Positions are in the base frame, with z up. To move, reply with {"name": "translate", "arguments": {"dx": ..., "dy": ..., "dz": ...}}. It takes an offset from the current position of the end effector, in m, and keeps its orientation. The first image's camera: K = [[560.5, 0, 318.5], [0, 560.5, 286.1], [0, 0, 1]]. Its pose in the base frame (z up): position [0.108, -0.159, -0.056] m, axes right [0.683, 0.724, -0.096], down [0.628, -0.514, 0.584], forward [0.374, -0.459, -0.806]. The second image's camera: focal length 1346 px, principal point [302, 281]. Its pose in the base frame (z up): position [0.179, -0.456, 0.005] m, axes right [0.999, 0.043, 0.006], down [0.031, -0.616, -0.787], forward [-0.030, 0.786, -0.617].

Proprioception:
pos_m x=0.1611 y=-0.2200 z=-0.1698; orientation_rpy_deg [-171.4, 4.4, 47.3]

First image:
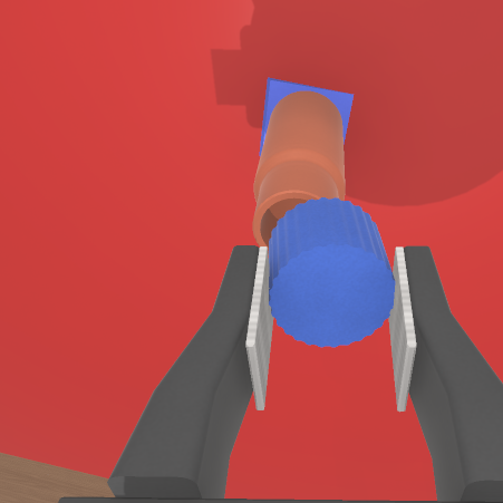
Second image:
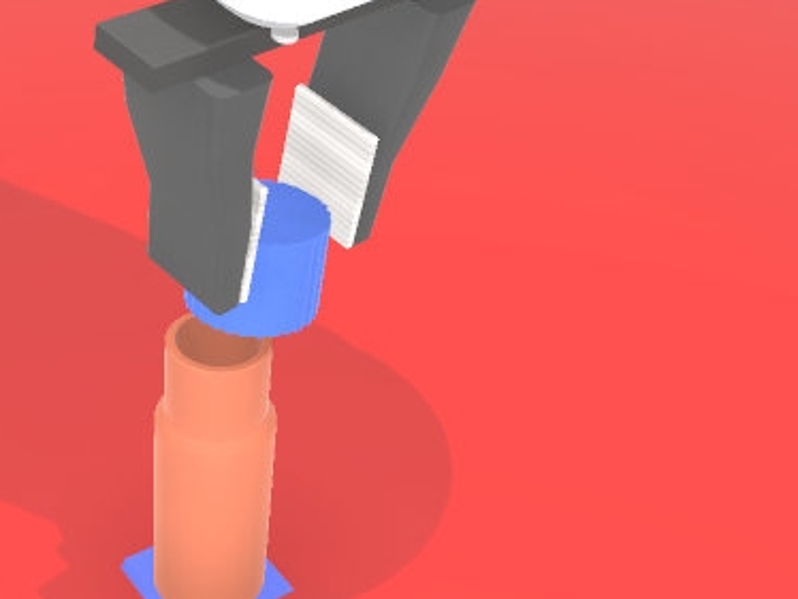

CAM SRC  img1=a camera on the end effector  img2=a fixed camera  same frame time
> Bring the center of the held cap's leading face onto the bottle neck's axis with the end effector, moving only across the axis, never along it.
{"name": "translate", "arguments": {"dx": -0.0065, "dy": -0.0052, "dz": 0.0006}}
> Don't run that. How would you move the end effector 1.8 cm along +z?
{"name": "translate", "arguments": {"dx": 0.0000, "dy": 0.0000, "dz": 0.0180}}
